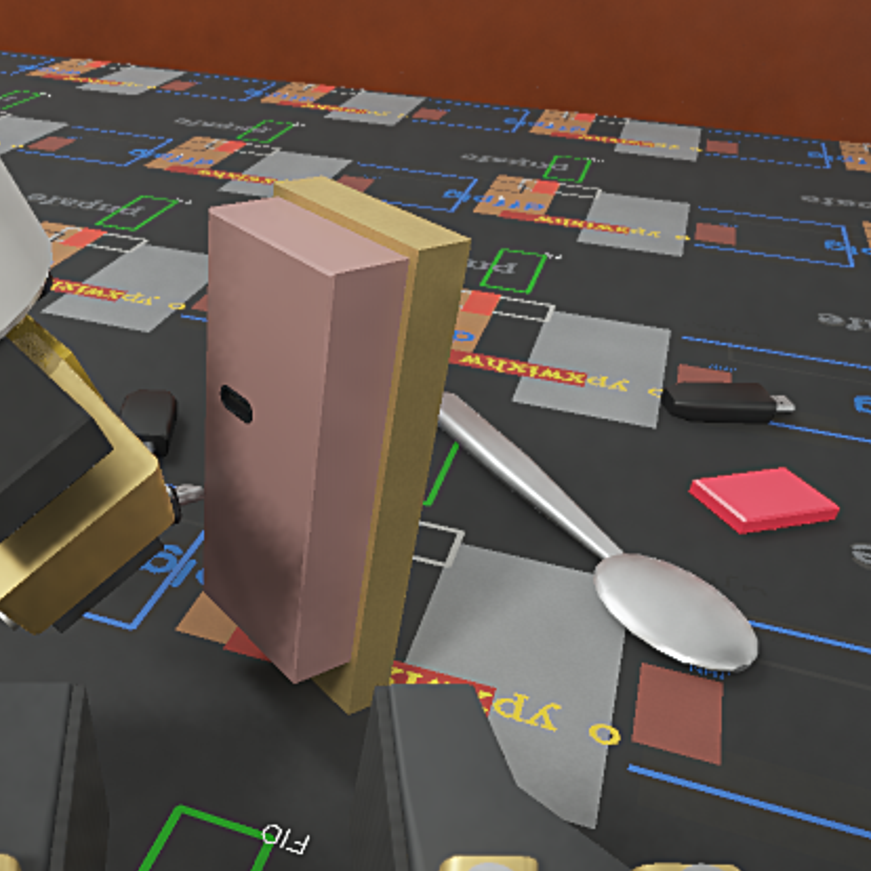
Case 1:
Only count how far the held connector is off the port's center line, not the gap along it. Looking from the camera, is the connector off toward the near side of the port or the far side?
Far side
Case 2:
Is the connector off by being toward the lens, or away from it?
Away from the lens, 21.1 mm.
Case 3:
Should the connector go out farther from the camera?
No
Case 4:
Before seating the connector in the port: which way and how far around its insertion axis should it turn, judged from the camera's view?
clockwise 24°
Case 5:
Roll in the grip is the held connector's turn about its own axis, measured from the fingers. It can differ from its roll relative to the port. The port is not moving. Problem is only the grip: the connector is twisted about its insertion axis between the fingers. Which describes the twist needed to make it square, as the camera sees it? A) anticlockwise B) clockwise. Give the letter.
B
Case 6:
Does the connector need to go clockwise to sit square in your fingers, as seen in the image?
Yes
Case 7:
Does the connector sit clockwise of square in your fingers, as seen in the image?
No
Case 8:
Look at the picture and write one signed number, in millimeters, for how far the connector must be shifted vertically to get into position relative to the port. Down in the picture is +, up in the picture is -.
-12.6 mm
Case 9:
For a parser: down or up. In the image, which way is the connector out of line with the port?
down
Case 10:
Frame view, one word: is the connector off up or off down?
down
